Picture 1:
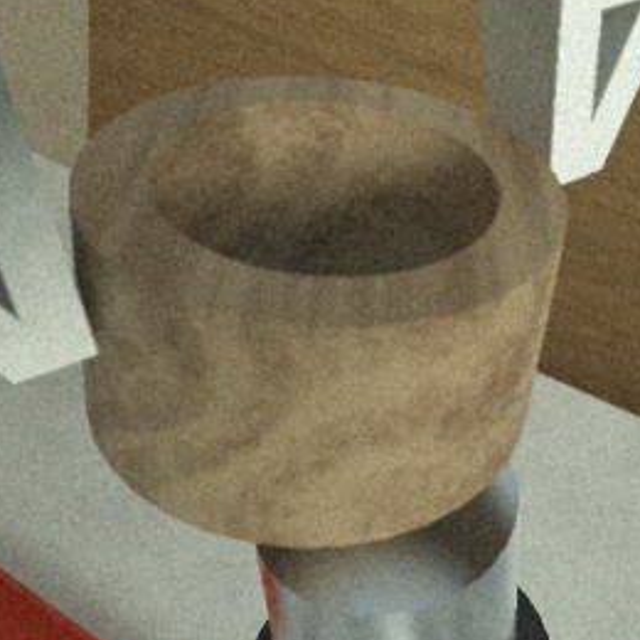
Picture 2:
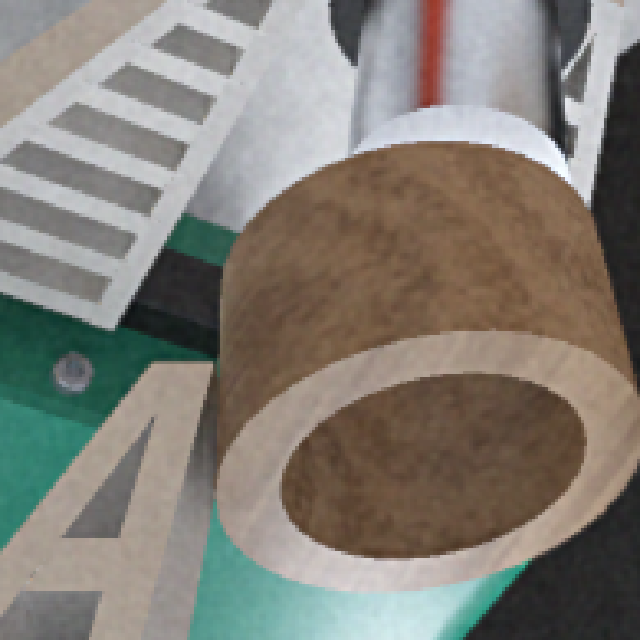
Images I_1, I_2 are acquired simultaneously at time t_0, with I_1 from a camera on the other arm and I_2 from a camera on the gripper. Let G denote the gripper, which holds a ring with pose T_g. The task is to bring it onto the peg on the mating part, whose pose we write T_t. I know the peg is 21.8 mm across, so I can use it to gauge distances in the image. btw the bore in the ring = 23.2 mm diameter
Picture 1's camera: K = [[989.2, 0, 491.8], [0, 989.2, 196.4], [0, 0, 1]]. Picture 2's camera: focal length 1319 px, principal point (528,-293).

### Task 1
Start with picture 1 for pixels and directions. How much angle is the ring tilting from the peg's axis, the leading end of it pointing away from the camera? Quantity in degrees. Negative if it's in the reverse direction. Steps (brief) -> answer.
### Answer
If it were straight, the ring would be seen about 47° from end-on
It's seen about 49° from end-on
Its rear end leans 49 - 47 = 2° further from the camera, so its leading end points nearer to the camera
Final answer: -2

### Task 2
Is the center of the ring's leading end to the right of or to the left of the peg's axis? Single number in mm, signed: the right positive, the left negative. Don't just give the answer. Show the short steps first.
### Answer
Leading end at (316,376), peg at (386,495)
Gap along the axis ≈ 12.0 mm
Pushed straight on, it lands at (329,483)
Its miss has a component of 55.0 px to the left
Scale that way ≈ 12.36 px/mm
Offset = 55.0 / 12.36 = 4.4 mm
Final answer: -4.4

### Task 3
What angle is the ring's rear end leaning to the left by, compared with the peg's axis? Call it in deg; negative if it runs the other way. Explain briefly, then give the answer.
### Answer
Leading end at (316,376)
10 mm back along its center line: (323,268)
If it were straight, that would be at (303,271)
The difference has a component of 20.7 px to the right
At about 14.4 px/mm, that's 20.7 / 14.4 = 1.4 mm
Its rear end leans asin(1.4 / 10) = 8° that way, so its leading end points to the left
Final answer: -8

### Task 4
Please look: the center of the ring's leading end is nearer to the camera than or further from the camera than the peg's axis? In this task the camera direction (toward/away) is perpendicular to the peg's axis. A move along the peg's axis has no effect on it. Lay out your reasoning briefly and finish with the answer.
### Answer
Picture 1: leading end at (316,376), peg at (386,495)
Picture 2: leading end at (413,272), peg at (457,188)
Let g be the gap along the axis, d the offset away from picture 1's camera, and s the offset to the right in picture 1
s ≈ -4.5 mm
In picture 1 it looks 9.2 mm out along the axis: 0.65 g + 0.76 d + 0.03 s = 9.2
In picture 2 it looks 6.8 mm out along the axis: 0.75 g - 0.63 d + 0.2 s = 6.8
Solving: g = 12.0 mm, d = 2.0 mm
Final answer: further
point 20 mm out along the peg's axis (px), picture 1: (371,305)
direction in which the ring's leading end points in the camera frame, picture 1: [-0.14, 0.86, 0.50]
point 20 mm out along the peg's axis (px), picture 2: (453,381)
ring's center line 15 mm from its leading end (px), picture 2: (432,438)
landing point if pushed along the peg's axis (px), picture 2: (419,163)

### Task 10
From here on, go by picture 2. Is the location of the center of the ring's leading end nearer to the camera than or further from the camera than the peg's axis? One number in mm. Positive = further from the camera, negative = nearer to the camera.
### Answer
-3.2

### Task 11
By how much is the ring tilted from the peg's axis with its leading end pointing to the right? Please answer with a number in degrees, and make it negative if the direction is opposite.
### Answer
-8

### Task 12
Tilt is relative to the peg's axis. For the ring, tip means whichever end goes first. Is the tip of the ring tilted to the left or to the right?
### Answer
The tip is tilted to the left.
